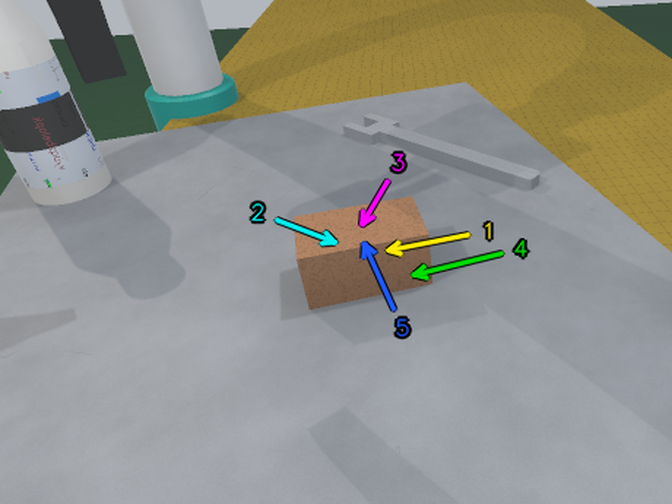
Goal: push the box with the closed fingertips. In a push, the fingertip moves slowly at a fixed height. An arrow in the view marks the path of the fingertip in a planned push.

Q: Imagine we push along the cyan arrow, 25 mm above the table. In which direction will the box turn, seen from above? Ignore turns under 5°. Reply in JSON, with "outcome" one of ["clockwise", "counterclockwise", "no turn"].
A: {"outcome": "counterclockwise"}
